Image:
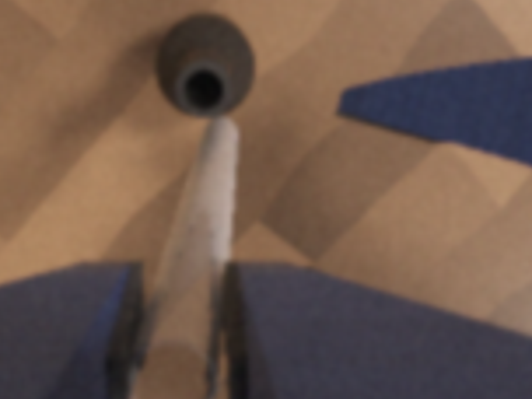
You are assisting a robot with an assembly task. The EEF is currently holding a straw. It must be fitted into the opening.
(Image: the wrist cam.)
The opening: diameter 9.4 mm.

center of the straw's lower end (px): (220, 134)
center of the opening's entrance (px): (203, 89)
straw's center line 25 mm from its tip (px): (215, 155)
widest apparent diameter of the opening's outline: 41 px
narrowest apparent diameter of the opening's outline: 41 px
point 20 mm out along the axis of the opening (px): (203, 102)
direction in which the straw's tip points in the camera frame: [0.05, -0.28, 0.96]
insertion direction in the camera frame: [0.01, -0.29, 0.96]
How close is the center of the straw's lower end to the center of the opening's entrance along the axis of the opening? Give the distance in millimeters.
Hard to tell from nearly end-on: roughly 0 to 15 mm. A look from the side would help.
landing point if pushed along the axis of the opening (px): (219, 128)
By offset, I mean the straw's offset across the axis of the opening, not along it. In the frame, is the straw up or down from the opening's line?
It's down from the line in the frame.
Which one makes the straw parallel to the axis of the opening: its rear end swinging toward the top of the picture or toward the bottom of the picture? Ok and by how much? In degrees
1 degree down
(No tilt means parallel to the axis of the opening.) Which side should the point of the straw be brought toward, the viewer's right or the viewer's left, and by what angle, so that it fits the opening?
The viewer's left, 2°
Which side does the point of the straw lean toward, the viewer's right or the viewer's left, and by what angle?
The viewer's right, 2°
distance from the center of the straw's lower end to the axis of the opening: 10 mm
